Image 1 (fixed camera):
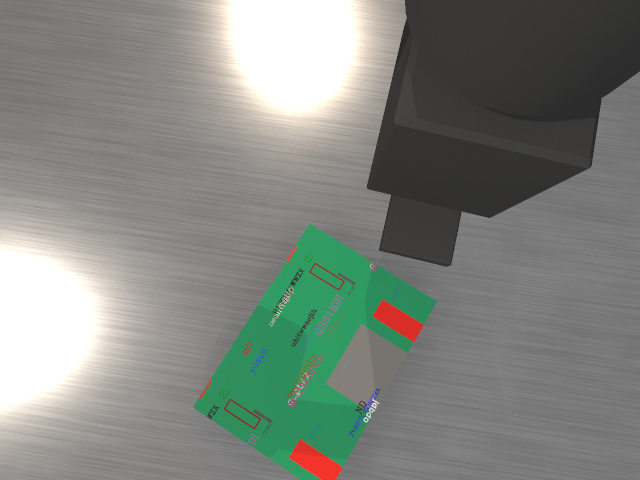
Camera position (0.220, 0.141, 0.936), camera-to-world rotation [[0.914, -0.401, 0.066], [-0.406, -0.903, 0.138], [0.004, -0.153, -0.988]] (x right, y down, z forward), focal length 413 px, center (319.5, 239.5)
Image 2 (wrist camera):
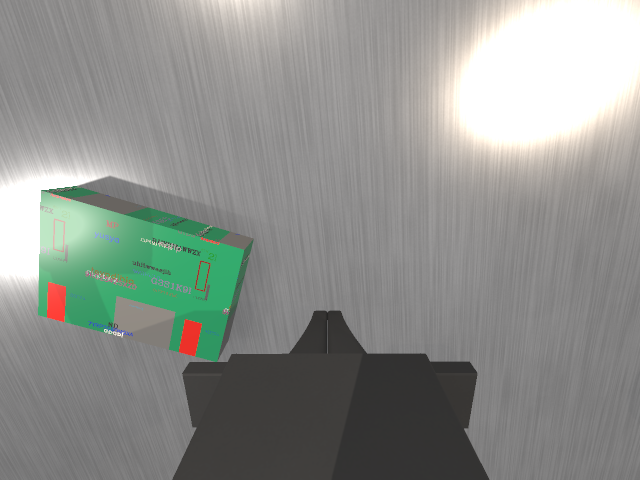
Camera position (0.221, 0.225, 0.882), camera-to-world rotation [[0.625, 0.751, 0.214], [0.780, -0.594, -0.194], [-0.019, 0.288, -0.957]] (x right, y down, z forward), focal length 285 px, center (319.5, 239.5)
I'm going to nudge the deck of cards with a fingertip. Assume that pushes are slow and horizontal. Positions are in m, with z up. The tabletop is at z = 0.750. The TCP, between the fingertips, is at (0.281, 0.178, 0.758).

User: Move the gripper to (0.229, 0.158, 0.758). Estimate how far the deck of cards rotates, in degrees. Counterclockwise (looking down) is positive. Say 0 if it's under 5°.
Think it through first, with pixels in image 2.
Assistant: The push goes from (327, 314) to (225, 260).
In image 2, it goes mostly left.
The center of mass is at (148, 276).
The push's line passes above the center of mass.
Pushing left, above the center of mass, turns it counterclockwise.
Answer: 11

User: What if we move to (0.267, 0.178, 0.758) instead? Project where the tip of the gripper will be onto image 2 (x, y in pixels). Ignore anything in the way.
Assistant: (309, 294)

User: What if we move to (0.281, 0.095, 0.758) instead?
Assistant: (208, 396)
